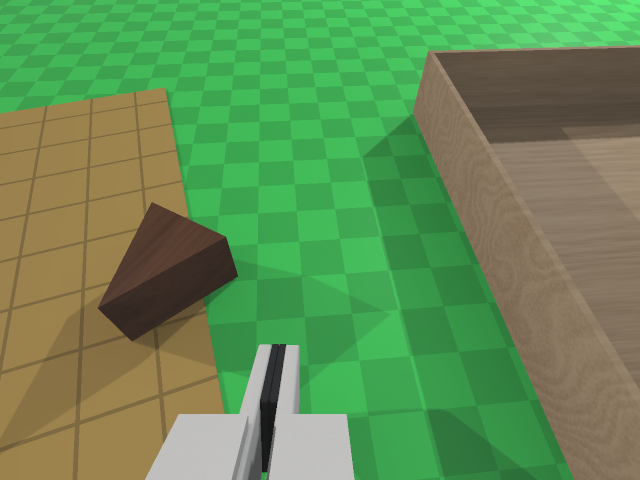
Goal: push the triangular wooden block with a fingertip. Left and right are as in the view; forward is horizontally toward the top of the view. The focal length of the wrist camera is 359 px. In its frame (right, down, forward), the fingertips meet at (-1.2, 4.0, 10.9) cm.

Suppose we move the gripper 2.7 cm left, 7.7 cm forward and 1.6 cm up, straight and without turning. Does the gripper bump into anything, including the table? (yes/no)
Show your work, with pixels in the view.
Path of the gripper's tip: (279, 373) to (222, 163)
Height above the table: 1.2 cm to 2.8 cm
After 4.4 cm, a finger hits the triangular wooden block at (227, 241).
Answer: yes

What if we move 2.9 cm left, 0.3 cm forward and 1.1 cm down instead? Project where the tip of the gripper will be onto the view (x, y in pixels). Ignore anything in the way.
(194, 373)

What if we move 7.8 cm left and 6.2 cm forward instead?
(96, 216)

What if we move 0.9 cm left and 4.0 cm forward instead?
(263, 263)

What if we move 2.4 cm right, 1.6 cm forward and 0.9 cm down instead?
(353, 336)

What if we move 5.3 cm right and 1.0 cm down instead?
(445, 384)
